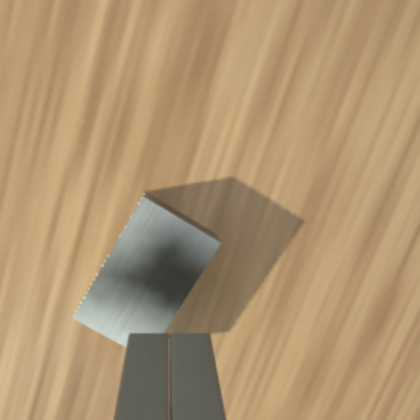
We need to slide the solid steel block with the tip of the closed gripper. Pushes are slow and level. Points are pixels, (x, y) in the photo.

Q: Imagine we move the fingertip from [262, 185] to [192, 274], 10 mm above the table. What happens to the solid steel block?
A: It slides, and turns clockwise by about 30° (seen from above).
